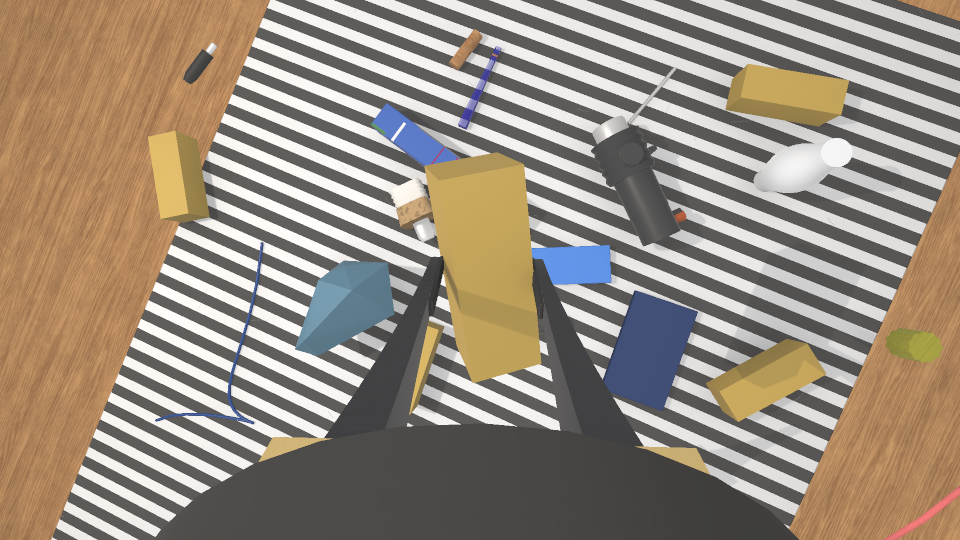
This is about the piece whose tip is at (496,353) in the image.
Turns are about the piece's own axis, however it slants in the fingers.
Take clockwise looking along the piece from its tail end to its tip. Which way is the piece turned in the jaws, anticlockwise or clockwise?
Anticlockwise

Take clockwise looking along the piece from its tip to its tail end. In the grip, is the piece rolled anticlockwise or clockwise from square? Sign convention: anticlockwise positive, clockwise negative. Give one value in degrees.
-17.1

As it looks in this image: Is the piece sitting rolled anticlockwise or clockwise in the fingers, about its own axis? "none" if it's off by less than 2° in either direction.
Anticlockwise

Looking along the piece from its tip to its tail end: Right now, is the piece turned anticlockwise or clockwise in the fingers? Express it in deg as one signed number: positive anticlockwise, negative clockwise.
-17.1
